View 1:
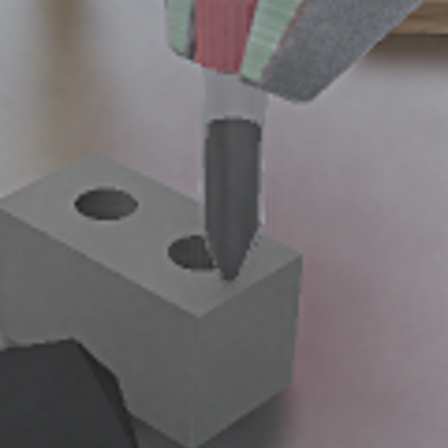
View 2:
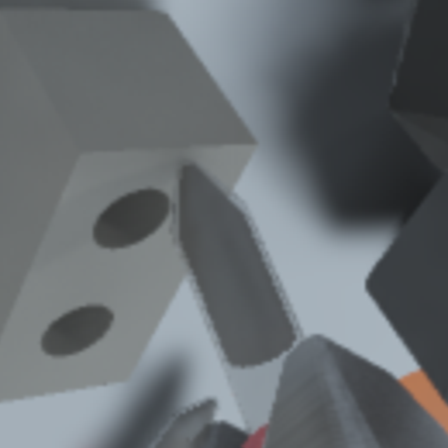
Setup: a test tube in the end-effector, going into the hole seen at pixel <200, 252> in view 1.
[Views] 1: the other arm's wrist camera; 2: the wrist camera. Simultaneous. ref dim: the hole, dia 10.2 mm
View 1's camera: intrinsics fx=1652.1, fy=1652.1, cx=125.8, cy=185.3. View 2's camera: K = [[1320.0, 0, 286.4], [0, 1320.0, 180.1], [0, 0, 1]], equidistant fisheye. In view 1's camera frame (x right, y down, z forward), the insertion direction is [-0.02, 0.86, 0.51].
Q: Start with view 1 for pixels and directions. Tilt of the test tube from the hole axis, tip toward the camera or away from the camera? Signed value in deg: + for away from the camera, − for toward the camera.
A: -9
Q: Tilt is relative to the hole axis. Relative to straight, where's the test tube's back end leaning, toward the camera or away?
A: It's leaning away from the camera.
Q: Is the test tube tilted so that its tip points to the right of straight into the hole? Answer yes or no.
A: yes
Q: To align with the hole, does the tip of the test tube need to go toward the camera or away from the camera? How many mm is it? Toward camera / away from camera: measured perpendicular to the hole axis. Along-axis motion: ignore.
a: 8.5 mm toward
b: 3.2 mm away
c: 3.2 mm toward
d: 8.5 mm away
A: d
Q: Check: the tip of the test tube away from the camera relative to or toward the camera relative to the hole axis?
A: Toward
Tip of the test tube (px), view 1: (229, 283)
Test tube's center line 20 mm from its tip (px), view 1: (232, 159)
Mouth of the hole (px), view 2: (131, 219)
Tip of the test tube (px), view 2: (186, 164)
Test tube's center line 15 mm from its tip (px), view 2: (229, 270)
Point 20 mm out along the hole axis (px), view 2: (209, 349)
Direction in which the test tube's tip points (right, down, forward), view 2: [-0.36, -0.78, 0.51]
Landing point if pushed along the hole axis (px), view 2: (184, 162)
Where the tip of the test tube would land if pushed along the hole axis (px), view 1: (229, 285)
